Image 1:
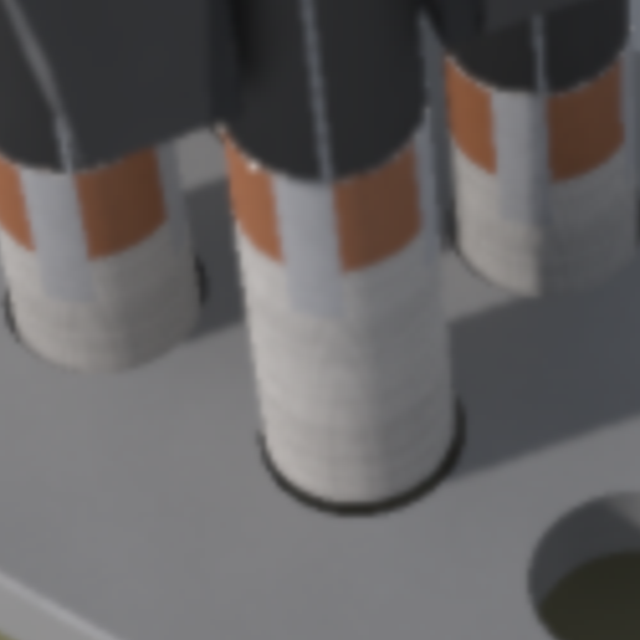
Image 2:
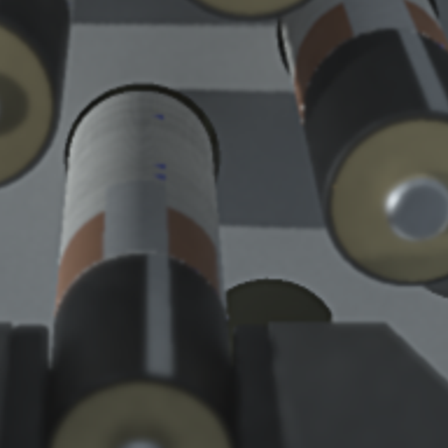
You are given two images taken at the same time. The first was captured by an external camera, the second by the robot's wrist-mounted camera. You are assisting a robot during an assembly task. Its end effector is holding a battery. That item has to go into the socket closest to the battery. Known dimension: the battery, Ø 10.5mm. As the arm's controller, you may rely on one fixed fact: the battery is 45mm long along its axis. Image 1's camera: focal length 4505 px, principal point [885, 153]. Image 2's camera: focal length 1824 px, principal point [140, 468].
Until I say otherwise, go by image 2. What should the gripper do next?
It's lined up and straight, so guide it straight in.
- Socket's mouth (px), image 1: [363, 432]
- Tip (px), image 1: [360, 429]
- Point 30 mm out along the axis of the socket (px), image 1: [322, 84]
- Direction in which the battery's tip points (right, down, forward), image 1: [-0.03, 0.63, 0.78]
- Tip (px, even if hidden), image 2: [140, 158]
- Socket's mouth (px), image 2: [142, 159]
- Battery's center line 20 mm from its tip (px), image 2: [140, 272]
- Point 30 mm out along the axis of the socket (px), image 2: [142, 339]
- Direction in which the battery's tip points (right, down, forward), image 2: [0.00, -0.51, 0.86]
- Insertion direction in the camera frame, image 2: [0.00, -0.50, 0.87]
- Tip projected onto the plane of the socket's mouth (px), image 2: [140, 157]
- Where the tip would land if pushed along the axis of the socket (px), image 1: [360, 431]
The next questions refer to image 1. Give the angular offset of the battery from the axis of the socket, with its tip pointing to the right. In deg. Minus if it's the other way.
0
